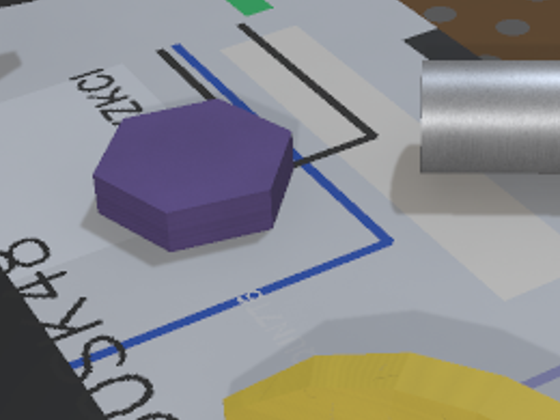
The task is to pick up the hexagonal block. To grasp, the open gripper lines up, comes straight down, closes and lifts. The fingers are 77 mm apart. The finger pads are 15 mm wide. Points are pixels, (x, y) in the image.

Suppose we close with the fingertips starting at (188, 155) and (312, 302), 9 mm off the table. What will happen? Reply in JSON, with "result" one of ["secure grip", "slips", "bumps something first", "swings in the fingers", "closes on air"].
{"result": "bumps something first"}
